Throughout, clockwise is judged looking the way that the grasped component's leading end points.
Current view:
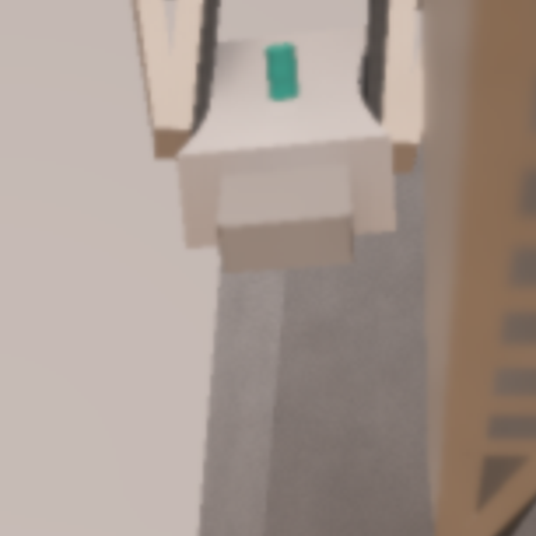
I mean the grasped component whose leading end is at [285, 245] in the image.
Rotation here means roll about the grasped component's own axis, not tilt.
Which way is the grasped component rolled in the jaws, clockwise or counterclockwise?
Clockwise
